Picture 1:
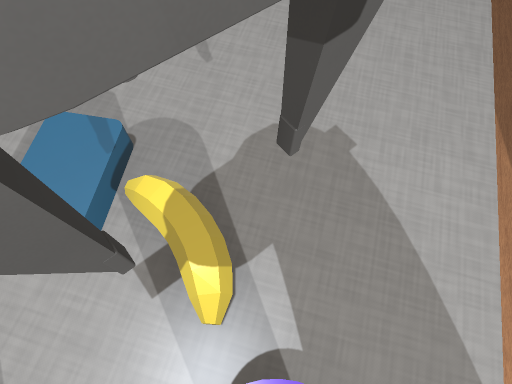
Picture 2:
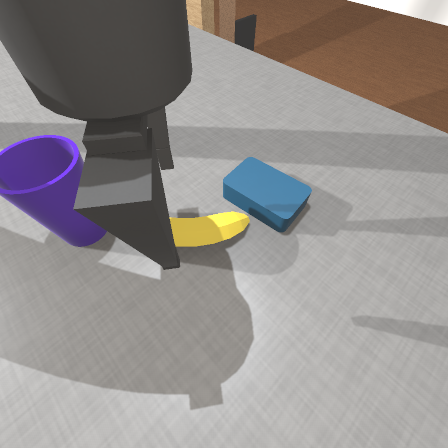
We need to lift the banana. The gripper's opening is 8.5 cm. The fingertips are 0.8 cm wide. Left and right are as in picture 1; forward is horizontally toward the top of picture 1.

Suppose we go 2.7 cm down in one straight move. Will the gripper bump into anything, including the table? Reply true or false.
false
